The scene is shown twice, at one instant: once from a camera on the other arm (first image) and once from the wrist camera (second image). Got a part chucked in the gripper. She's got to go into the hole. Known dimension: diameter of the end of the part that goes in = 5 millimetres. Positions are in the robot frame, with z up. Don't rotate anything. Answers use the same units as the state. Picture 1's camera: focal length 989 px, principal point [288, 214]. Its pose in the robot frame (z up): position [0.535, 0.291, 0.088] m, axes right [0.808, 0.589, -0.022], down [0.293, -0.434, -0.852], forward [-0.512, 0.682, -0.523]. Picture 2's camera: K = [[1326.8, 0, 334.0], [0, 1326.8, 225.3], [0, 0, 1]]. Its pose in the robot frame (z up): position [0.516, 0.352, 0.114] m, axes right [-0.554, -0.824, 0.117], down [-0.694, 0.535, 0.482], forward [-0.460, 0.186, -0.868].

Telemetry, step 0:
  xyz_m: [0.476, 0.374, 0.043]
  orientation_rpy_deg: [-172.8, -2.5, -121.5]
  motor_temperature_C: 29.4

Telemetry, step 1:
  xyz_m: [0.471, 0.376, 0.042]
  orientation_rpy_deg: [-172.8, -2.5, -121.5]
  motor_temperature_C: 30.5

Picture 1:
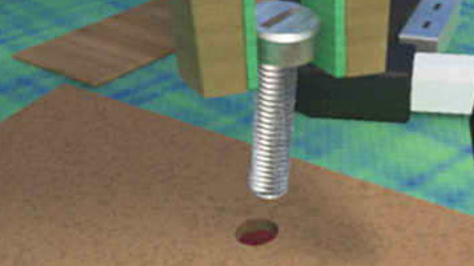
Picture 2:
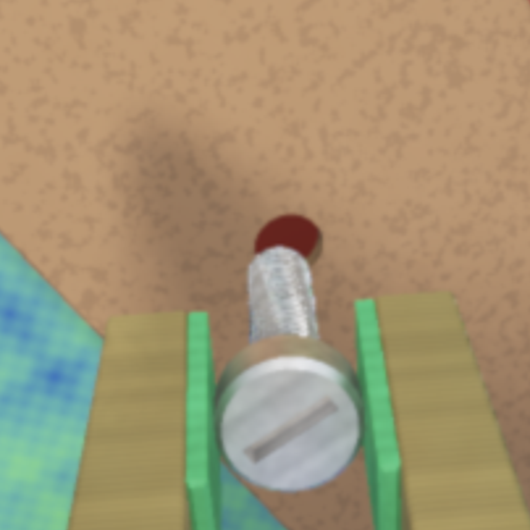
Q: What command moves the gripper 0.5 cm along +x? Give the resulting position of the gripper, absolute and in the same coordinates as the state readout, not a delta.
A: [0.476, 0.376, 0.042]
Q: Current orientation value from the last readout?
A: [-172.8, -2.5, -121.5]
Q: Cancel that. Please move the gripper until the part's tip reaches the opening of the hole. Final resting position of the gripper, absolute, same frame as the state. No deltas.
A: [0.469, 0.376, 0.035]
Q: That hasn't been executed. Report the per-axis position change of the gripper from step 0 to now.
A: [-0.005, 0.002, -0.001]
